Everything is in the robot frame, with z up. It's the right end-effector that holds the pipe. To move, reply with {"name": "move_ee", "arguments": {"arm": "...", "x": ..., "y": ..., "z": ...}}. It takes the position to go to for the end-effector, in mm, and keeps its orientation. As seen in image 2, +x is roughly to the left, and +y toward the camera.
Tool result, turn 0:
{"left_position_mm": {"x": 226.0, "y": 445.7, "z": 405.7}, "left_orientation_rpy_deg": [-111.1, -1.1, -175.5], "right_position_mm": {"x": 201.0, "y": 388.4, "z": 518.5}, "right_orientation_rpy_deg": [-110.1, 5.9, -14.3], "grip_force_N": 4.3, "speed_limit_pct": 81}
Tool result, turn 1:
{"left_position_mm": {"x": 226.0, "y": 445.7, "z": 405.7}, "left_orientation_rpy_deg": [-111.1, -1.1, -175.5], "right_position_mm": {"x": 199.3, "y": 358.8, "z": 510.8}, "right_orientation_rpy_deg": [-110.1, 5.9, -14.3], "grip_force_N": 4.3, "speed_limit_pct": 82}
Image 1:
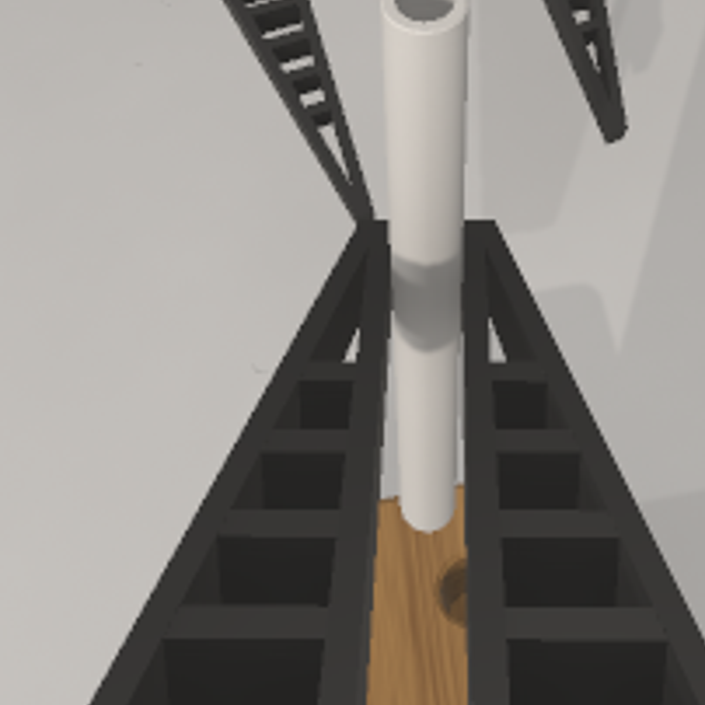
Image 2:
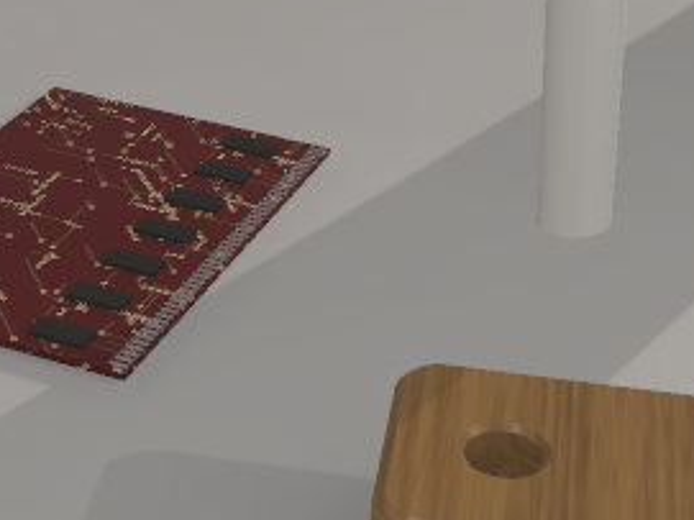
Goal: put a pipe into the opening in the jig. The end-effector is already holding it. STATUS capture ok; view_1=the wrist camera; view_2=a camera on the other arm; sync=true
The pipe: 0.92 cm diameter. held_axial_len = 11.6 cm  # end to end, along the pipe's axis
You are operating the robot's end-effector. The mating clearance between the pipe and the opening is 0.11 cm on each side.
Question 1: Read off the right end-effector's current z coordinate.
510.8
